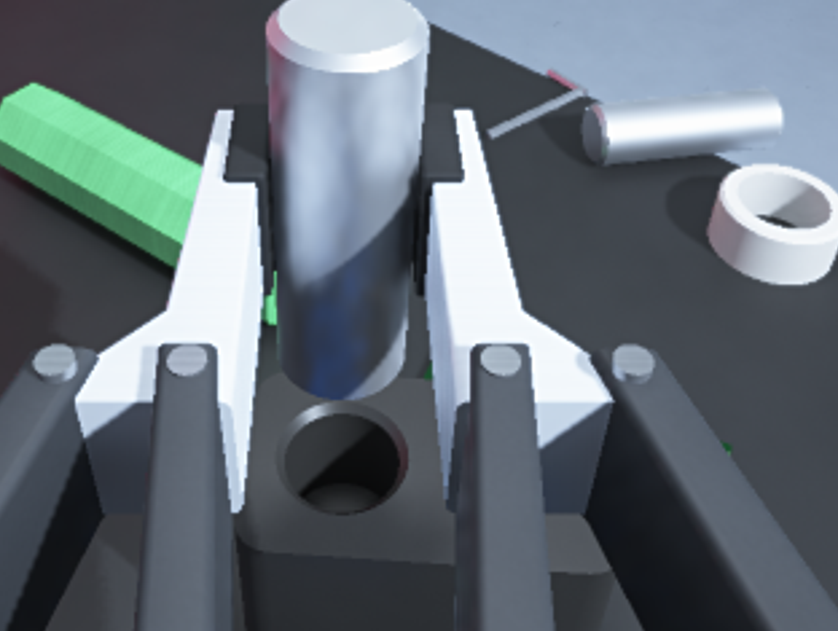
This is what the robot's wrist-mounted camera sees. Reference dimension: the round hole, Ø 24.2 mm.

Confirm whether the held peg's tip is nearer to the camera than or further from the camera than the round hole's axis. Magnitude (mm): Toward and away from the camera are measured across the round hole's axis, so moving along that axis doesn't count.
Nearer, 8.0 mm
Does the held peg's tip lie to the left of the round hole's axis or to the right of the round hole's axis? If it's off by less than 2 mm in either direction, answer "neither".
neither
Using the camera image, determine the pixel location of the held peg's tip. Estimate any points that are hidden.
(340, 355)
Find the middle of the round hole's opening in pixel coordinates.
(342, 455)
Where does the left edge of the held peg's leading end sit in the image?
(287, 355)
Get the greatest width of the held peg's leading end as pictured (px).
107 px
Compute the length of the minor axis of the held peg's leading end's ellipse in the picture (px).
82 px
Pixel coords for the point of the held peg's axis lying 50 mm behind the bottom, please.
(345, 128)
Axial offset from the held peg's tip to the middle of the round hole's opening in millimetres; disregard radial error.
40.1 mm
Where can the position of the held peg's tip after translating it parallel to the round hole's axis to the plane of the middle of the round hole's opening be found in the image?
(340, 488)
